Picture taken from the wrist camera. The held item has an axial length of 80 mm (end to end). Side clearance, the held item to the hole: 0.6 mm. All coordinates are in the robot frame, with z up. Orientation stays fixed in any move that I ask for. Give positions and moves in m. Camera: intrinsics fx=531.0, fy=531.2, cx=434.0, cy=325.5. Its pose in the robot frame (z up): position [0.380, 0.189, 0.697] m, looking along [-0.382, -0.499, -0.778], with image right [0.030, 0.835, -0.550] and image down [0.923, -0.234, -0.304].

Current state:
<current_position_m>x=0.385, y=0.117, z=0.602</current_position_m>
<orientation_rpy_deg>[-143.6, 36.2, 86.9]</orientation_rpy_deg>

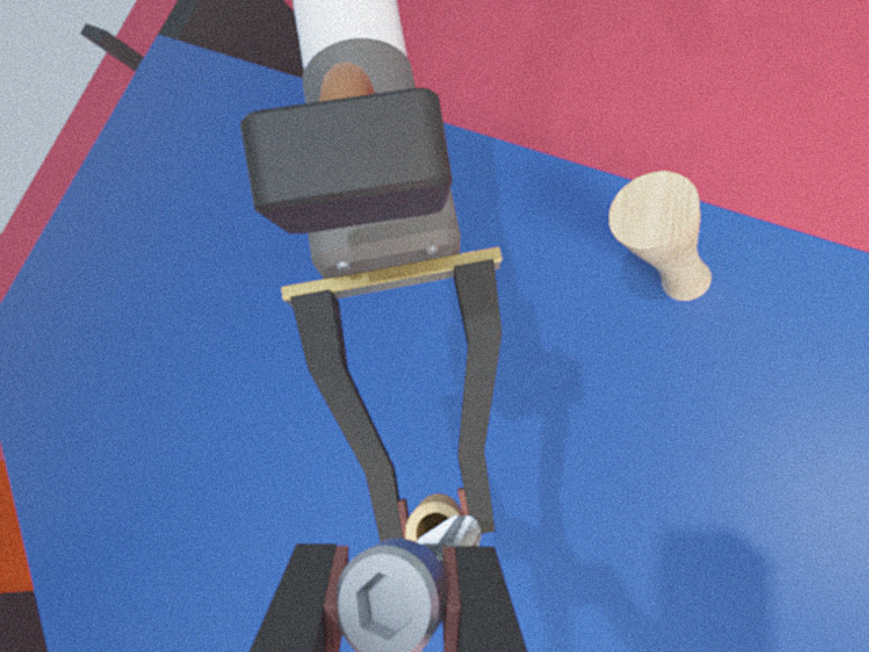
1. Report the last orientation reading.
[-143.6, 36.2, 86.9]
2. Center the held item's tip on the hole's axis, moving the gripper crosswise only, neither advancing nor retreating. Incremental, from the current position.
x=0.000, y=-0.008, z=0.005
